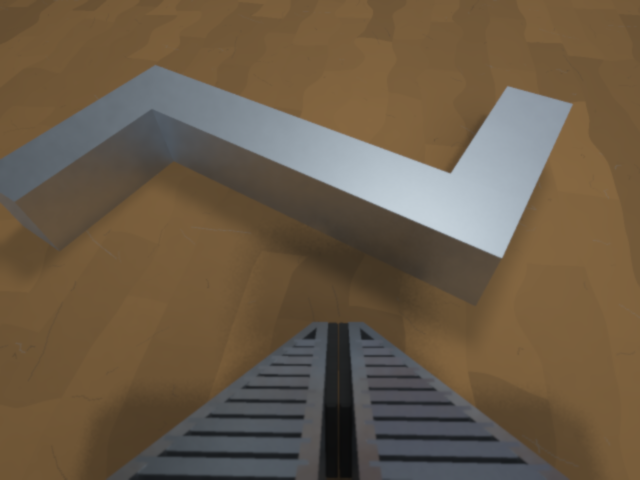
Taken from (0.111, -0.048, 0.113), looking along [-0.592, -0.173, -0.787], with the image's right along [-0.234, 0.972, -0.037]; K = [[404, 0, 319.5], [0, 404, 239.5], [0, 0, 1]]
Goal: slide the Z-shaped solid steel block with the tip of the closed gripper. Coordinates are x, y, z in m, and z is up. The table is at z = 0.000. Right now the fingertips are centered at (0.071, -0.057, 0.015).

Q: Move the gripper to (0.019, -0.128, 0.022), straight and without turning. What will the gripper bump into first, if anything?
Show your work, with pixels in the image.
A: Path of the gripper's tip: (338, 351) to (168, 160)
Height above the table: 0.015 m to 0.022 m
Nothing is in the way.
Answer: Nothing
